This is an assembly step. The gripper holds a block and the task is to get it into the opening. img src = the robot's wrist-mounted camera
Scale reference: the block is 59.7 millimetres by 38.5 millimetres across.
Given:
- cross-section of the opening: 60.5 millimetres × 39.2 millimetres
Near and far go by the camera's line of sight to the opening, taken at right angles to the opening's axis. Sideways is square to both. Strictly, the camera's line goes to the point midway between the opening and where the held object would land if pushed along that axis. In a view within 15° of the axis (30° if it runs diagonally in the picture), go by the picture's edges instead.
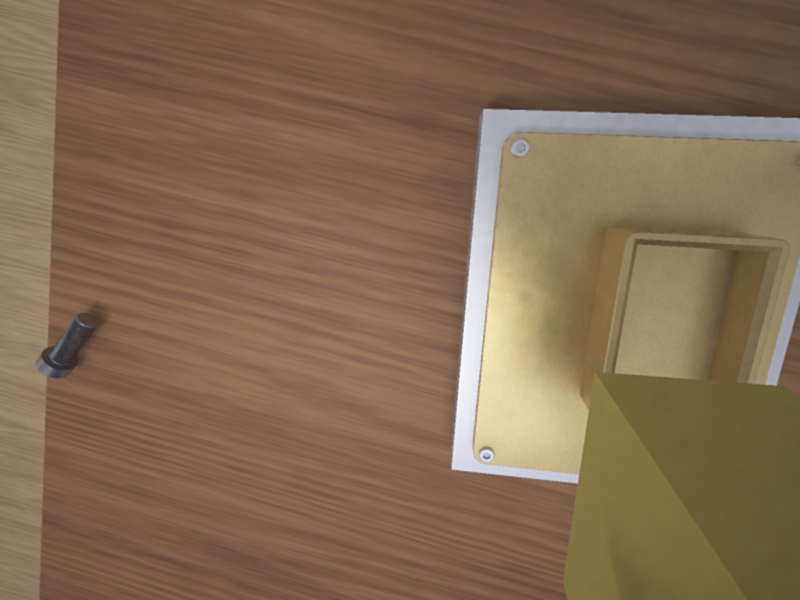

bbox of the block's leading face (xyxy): [565, 373, 777, 598]
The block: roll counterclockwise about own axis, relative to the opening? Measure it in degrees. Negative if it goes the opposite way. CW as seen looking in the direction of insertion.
1
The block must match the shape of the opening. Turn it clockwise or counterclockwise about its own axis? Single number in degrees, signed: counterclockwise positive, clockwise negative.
-1
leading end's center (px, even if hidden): (661, 491)
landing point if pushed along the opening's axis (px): (594, 394)
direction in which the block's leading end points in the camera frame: [0.14, -0.26, 0.96]
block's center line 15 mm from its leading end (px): (693, 541)
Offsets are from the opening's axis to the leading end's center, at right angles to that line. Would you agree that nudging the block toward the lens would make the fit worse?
Yes
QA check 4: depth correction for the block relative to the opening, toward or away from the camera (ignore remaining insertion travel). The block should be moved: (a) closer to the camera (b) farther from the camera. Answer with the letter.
b
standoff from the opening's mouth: 49.4 mm
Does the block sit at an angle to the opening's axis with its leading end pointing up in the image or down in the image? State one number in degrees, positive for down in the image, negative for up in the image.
-2
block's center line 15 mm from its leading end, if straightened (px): (695, 540)
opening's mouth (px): (686, 340)
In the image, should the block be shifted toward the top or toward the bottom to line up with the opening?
Toward the top
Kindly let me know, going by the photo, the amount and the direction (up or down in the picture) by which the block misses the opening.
Down, 33.6 mm
